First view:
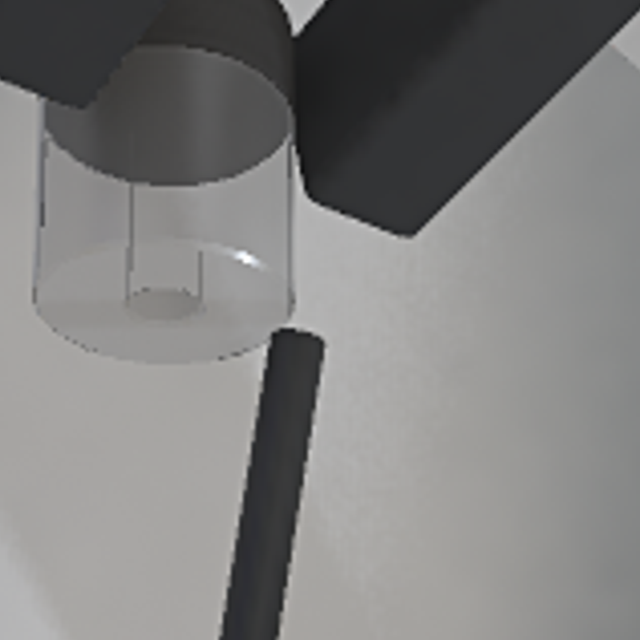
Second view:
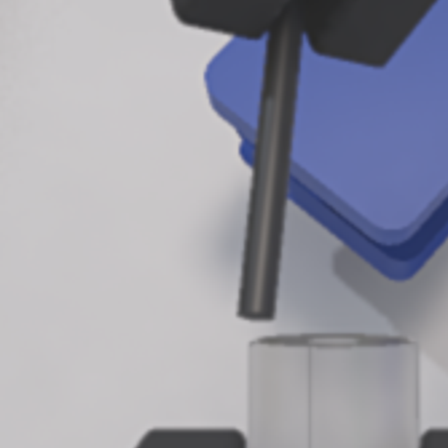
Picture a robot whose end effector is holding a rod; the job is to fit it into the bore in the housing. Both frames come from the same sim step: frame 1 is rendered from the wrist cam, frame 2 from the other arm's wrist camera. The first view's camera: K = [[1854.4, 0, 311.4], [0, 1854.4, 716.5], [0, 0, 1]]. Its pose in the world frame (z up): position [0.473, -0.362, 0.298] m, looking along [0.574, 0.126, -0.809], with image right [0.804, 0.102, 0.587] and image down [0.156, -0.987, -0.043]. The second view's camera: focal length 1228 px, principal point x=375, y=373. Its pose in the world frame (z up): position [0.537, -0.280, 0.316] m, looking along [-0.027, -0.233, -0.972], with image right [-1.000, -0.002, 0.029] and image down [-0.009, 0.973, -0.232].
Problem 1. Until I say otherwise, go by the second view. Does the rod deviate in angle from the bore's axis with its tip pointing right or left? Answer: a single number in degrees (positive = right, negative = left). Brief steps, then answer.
Tip at x=255, y=316
30 mm back along its center line: x=282, y=65
If it were straight, that would be at x=256, y=47
The difference has a component of 24.3 px right
At about 8.95 px/mm, that's 24.3 / 8.95 = 2.7 mm
Its back end leans asin(2.7 / 30) = 5° that way, so its tip points left
Answer: -5

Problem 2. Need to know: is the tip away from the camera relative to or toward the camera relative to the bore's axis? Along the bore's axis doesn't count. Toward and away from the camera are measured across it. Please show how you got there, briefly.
The second view: tip at x=255, y=316, bore at x=334, y=340
The first view: tip at x=297, y=340, bore at x=164, y=308
Let g be the gap along the axis, d the offset away from the second view's camera, and s the offset to the right in the second view
s ≈ -8.7 mm
In the second view it looks 2.6 mm out along the axis: 1.0 g - 0.09 d = 2.6
In the first view it looks 9.9 mm across the axis (right is positive): -0.49 d - 0.87 s = 9.9
Solving: g = 2.2 mm, d = -4.8 mm
Answer: Toward

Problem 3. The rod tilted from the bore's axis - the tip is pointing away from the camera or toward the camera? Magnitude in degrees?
9 degrees toward

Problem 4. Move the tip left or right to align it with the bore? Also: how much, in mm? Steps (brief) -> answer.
Tip at x=255, y=316, bore at x=334, y=340
Gap along the axis ≈ 2.2 mm
Pushed straight in, it lands at x=255, y=336
Its miss has a component of 78.3 px left
Scale that way ≈ 9.04 px/mm
Offset = 78.3 / 9.04 = 8.7 mm
Answer: 8.7 mm right
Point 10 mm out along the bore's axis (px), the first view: x=162, y=433
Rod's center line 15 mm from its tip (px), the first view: x=266, y=532
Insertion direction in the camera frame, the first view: [-0.01, -0.97, 0.26]
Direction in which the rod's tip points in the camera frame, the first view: [0.15, -0.97, 0.18]
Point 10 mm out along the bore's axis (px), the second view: x=334, y=253
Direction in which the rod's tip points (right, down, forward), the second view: [-0.08, 0.97, -0.22]
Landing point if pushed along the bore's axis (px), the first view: x=297, y=313

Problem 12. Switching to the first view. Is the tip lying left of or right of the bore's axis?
Right
